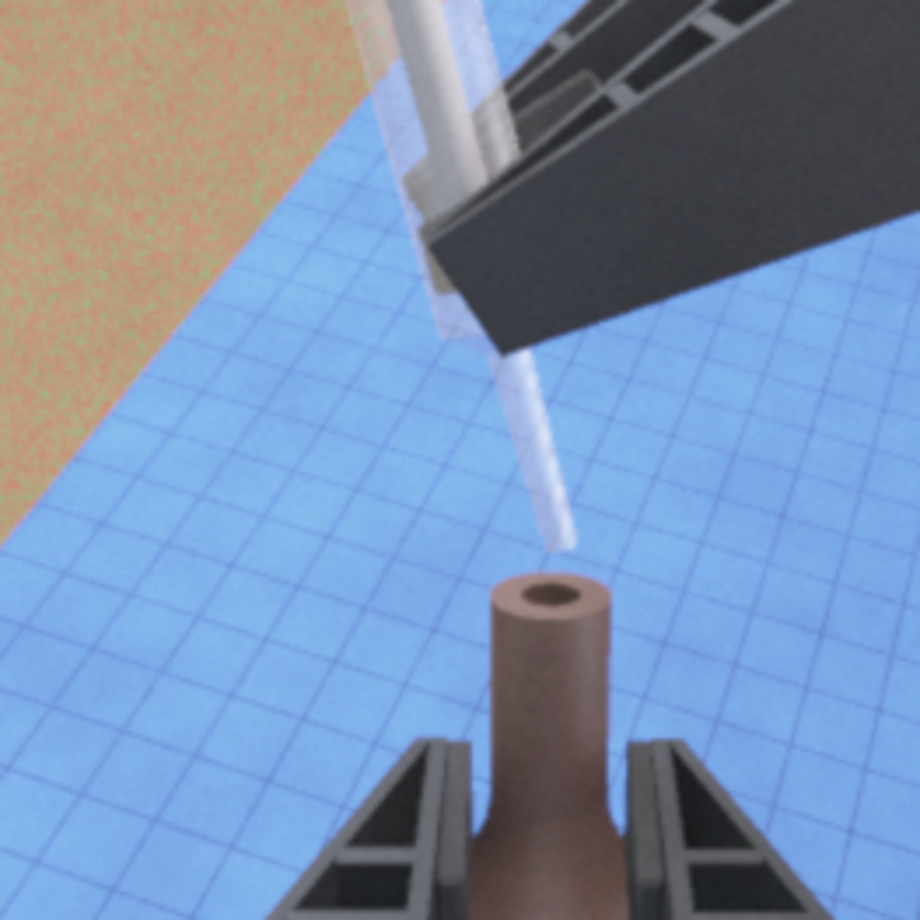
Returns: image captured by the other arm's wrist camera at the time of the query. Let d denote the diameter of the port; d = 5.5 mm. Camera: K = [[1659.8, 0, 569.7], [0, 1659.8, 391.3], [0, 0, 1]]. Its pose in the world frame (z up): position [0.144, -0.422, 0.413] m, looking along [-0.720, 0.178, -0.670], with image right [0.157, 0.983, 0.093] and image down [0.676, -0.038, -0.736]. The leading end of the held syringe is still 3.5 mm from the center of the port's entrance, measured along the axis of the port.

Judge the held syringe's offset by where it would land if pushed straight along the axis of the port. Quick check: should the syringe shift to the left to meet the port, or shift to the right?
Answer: It should shift to the left.

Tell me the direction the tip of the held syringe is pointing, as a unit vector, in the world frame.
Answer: [0.52, 0.25, -0.82]

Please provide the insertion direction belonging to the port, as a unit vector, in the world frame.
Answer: [0.45, 0.00, -0.89]

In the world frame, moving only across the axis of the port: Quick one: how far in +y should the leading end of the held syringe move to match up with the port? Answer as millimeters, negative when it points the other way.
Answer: -1.5

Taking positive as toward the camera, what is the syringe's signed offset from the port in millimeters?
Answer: -3.3 mm

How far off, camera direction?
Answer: 3.3 mm too far from the camera.

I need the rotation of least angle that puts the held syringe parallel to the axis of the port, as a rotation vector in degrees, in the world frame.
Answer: [-13, 5, -7]

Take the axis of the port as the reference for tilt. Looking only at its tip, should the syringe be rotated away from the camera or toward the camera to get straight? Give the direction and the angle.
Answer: Away from the camera, 3°

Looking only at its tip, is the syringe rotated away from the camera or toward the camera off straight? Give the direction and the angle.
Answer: Toward the camera, 3°

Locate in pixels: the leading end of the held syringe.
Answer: (561, 545)

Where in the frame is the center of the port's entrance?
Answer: (551, 594)

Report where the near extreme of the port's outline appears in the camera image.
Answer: (550, 606)

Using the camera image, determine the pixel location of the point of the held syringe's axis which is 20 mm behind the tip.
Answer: (505, 341)

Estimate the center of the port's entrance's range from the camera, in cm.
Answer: 15.3 cm

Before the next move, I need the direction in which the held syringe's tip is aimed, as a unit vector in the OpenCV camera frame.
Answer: [0.25, 0.94, 0.22]

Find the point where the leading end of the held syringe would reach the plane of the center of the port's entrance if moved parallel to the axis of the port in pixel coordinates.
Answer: (561, 580)
